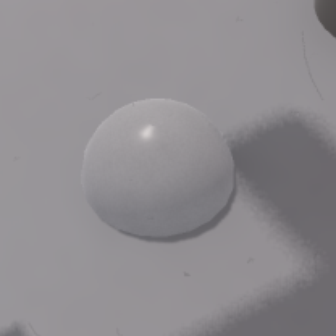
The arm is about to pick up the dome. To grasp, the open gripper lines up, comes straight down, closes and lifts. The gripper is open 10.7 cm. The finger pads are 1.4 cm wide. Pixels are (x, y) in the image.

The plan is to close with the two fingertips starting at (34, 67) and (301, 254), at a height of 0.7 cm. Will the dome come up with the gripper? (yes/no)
yes
